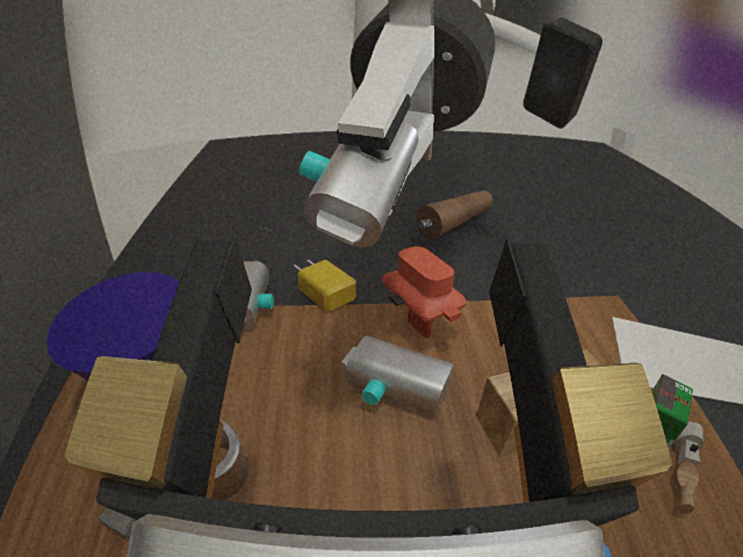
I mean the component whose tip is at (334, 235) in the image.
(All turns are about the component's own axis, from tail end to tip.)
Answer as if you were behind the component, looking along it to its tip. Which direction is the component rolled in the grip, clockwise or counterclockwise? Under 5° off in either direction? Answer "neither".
Counterclockwise

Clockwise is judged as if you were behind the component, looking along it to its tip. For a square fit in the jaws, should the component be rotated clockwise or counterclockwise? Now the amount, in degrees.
21° clockwise

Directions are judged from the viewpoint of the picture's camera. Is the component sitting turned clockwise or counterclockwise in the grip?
Clockwise

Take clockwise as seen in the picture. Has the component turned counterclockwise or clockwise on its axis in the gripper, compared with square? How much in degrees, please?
21° clockwise
